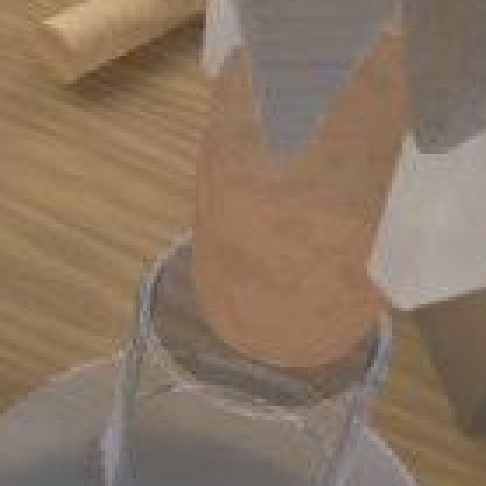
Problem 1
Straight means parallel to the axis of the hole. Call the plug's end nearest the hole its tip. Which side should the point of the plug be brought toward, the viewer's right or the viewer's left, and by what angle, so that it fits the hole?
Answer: The viewer's right, 3°

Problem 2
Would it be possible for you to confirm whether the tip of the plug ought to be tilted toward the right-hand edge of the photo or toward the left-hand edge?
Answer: It ought to be tilted toward the right-hand edge.

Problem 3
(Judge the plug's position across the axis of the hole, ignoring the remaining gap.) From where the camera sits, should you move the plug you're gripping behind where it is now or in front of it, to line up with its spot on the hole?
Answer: In front

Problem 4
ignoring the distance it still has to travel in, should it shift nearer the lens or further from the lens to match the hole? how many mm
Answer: nearer the lens, 1.3 mm

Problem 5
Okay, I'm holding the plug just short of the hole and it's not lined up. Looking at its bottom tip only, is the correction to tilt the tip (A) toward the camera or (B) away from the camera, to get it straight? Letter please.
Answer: A

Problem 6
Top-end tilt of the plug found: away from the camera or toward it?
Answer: The top end is tilted 3° toward the camera.

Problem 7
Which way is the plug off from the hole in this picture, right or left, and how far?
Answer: Right, 1.1 mm

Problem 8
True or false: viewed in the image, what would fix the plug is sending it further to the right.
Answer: False

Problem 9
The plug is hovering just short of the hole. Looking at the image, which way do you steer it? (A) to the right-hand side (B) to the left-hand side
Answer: B
